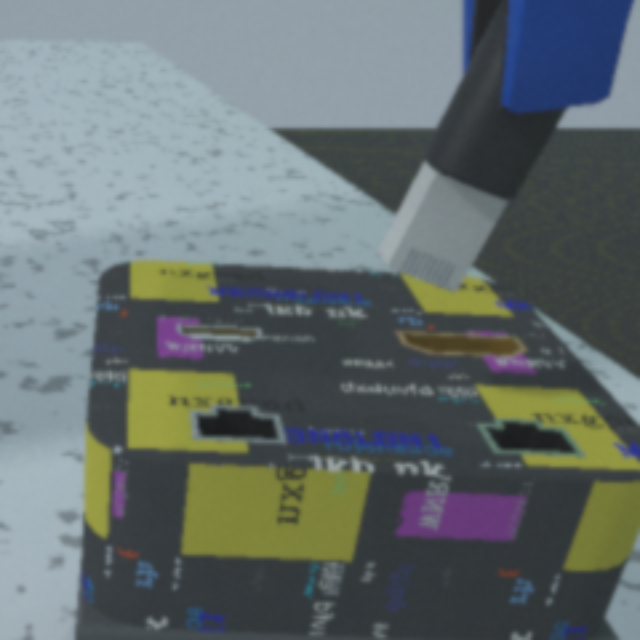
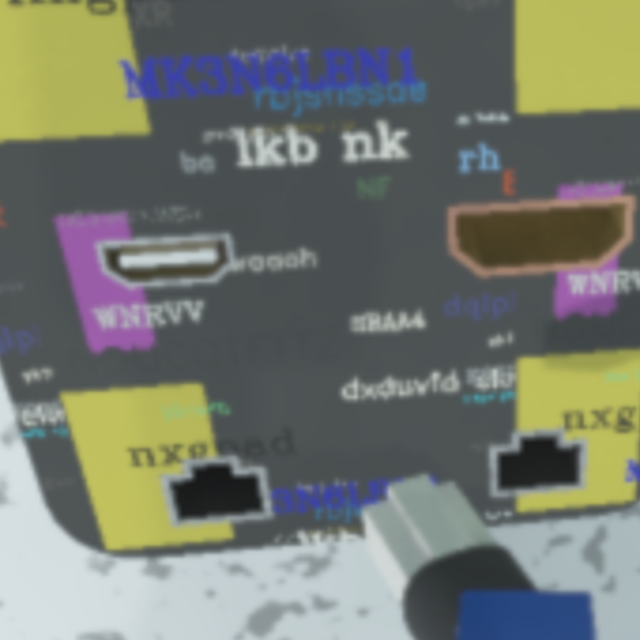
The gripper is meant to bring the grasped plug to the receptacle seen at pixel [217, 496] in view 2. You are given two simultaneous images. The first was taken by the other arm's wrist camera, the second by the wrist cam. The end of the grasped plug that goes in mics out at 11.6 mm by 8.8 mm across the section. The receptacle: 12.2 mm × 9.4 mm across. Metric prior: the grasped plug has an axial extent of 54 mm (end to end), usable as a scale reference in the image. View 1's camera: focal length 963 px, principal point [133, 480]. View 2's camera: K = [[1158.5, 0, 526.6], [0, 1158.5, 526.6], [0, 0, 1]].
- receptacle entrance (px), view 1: [237, 426]
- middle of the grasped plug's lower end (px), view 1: [415, 272]
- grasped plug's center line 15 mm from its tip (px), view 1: [466, 179]
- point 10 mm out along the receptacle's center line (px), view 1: [244, 368]
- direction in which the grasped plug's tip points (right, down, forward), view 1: [-0.35, 0.79, 0.50]
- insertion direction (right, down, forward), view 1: [-0.05, 0.85, 0.53]
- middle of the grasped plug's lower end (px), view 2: [409, 514]
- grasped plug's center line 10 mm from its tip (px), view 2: [441, 562]
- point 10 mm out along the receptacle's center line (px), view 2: [213, 542]
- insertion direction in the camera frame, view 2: [-0.15, -0.63, 0.76]
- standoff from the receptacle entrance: 22.0 mm
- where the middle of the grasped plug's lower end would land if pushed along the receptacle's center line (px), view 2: [397, 415]
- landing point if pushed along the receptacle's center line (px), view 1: [388, 401]
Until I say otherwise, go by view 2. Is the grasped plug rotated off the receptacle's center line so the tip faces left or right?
left
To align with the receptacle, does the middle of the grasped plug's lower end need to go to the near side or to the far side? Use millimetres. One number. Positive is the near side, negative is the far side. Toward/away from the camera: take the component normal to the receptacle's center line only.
-13.9
